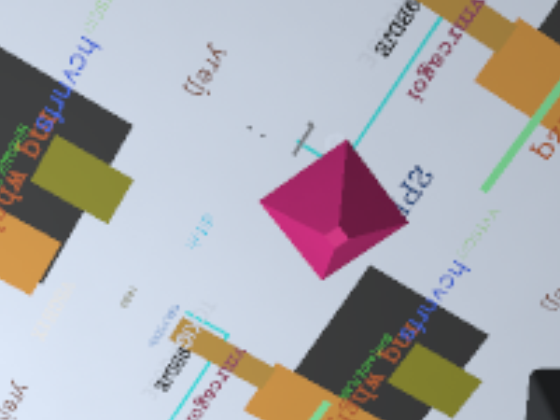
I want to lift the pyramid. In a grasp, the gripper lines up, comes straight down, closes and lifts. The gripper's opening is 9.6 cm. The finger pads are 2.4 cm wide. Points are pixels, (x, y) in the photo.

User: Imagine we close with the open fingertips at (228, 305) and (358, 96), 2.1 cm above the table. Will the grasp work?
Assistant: No.
